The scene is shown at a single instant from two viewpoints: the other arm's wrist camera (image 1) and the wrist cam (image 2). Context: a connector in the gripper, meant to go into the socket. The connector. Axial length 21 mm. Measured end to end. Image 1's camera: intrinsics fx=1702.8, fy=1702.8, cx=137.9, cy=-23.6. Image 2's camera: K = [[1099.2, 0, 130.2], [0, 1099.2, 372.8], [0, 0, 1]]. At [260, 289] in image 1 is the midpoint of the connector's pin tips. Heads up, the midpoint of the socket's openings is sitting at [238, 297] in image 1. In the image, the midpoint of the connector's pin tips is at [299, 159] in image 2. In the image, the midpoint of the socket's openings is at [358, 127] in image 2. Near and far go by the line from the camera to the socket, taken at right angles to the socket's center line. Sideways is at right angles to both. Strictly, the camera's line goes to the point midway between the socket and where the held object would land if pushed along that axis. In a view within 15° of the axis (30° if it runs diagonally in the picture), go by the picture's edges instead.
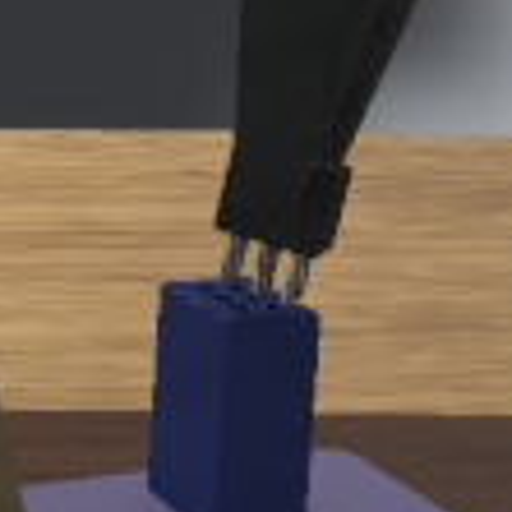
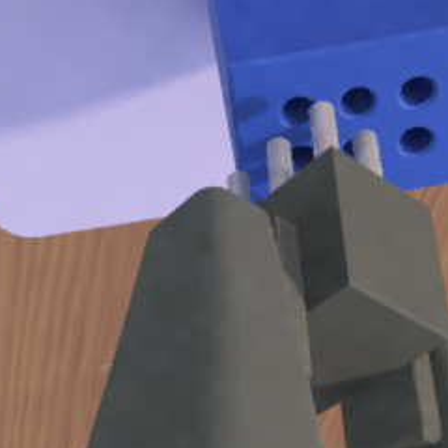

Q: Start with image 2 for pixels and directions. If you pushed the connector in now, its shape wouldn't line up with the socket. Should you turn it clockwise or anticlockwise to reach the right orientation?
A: Turn it clockwise.
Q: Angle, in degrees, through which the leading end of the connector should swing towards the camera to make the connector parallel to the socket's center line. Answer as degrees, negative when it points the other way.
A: -8
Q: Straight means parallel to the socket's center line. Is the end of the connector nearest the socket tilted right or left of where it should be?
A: right
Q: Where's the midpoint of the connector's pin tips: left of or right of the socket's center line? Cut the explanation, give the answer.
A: Left
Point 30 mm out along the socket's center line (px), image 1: [252, 104]
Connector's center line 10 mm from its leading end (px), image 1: [276, 226]
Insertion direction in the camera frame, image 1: [-0.06, 0.99, 0.09]
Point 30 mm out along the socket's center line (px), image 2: [438, 379]
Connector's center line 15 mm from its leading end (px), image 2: [314, 297]
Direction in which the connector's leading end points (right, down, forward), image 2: [0.01, -0.83, 0.55]
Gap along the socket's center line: 2.6 mm
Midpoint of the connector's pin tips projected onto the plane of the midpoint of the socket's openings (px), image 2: [295, 141]
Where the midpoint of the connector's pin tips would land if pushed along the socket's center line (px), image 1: [259, 306]
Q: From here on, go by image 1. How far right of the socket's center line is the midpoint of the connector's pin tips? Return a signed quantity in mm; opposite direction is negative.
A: 3.2
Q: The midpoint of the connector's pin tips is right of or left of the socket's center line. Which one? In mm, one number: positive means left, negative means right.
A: -3.2
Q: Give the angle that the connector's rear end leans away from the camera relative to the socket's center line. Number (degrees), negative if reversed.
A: 1
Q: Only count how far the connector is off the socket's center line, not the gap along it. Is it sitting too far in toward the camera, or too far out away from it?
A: Too far in toward the camera
